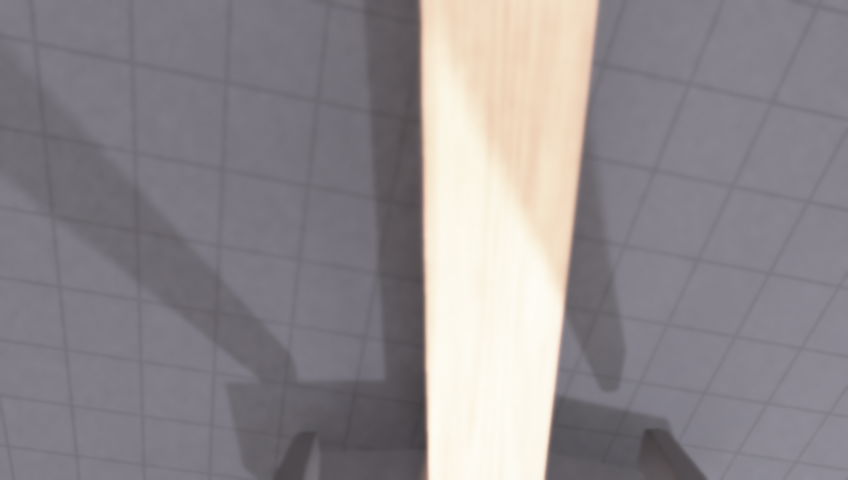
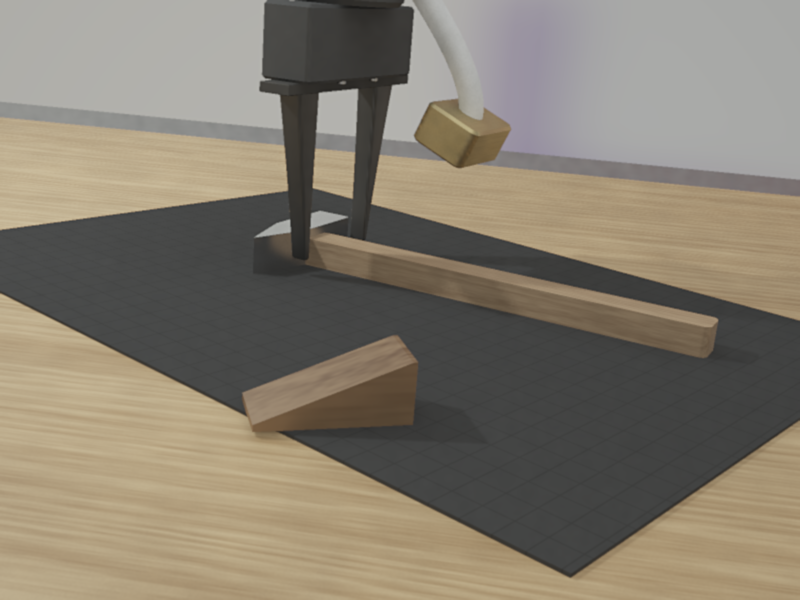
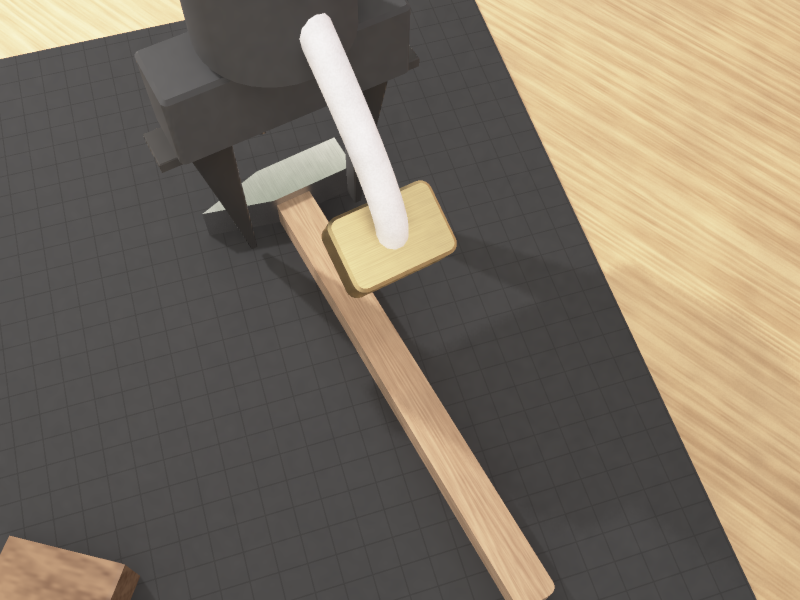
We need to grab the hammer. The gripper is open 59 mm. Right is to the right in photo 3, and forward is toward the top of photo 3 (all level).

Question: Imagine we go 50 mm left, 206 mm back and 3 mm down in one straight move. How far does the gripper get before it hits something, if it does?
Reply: About 30 mm
